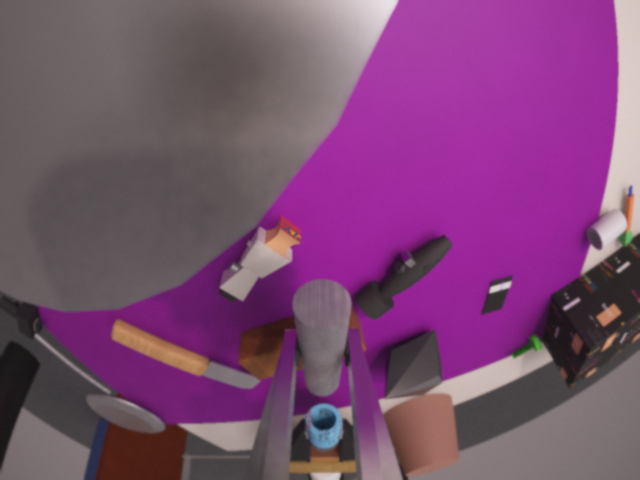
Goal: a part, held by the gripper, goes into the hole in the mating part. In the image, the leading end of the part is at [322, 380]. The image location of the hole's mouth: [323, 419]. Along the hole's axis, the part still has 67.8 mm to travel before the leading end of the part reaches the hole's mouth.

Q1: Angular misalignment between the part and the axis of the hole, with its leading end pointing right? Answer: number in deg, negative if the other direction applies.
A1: 0

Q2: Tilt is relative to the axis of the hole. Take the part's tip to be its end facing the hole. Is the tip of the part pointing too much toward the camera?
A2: No

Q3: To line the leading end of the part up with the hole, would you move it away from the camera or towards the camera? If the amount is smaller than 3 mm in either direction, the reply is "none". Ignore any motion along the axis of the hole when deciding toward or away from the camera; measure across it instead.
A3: none
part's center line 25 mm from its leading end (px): [322, 365]
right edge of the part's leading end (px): [339, 379]
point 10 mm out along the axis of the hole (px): [323, 414]
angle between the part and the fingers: 70°
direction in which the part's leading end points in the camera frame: [0.01, 0.69, 0.72]
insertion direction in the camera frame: [0.02, 0.81, 0.59]
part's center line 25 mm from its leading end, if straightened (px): [321, 356]
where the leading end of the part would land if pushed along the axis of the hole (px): [323, 421]
